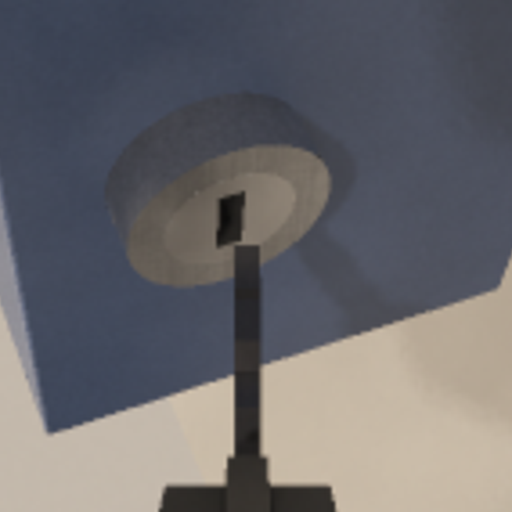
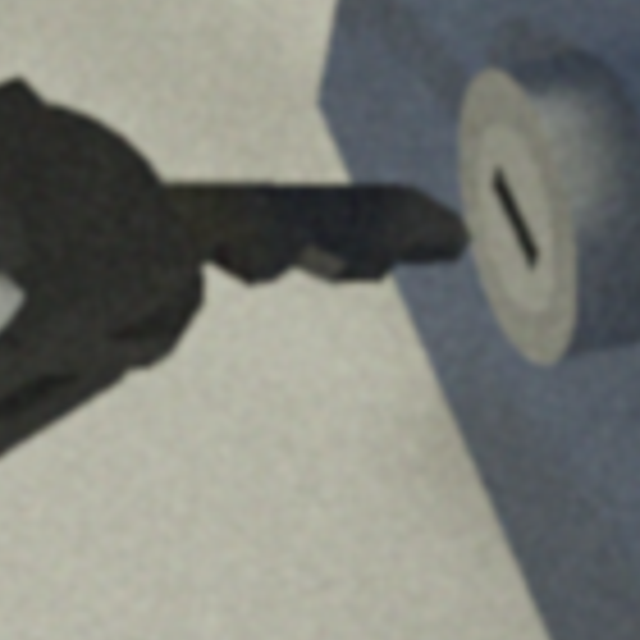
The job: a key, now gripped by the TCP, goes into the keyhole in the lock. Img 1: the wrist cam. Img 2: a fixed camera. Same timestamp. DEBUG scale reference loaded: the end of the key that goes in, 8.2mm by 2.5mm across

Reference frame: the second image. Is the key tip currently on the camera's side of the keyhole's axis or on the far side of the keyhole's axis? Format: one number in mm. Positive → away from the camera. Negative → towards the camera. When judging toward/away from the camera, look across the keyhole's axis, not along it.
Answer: -0.4
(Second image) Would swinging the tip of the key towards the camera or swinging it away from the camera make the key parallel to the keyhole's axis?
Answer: towards
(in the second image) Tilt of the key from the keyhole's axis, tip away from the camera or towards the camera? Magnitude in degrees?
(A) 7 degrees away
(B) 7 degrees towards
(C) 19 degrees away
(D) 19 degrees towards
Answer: C
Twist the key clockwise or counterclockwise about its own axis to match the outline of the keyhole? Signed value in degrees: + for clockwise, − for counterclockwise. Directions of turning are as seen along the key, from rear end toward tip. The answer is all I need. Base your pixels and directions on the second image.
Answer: 2
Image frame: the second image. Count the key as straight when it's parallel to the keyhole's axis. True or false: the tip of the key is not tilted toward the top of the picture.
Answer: True
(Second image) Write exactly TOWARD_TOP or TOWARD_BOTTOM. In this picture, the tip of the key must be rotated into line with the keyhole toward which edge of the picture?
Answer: TOWARD_TOP
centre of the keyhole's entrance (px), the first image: (230, 219)
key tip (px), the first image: (247, 252)
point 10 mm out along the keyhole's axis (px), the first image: (267, 298)
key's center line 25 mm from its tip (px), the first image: (247, 481)
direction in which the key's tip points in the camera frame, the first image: [0.00, -0.84, 0.54]
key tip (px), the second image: (459, 237)
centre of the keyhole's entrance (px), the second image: (516, 217)
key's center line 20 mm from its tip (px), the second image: (231, 235)
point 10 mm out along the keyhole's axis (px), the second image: (387, 246)
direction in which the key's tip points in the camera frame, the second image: [0.88, -0.04, 0.47]
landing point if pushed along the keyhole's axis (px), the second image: (519, 224)
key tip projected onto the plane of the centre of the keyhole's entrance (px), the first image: (230, 216)
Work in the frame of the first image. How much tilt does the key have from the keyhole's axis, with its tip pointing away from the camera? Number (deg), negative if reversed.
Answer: 8
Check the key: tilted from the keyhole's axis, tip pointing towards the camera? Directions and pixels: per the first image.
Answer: no
